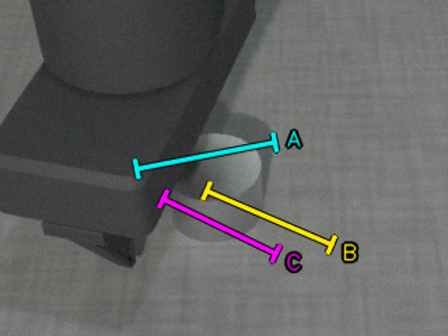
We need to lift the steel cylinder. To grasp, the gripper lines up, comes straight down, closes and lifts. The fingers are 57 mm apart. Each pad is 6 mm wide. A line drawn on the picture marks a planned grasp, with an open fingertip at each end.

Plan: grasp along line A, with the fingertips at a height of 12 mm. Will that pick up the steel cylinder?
No.
